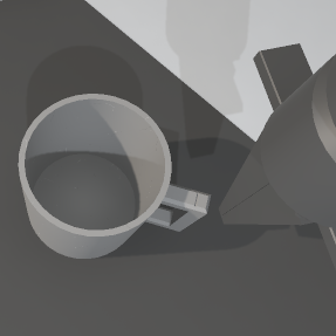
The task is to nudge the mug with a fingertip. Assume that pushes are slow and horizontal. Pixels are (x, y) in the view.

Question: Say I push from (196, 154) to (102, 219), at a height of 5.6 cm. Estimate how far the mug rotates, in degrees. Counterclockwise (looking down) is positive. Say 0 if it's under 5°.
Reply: -22
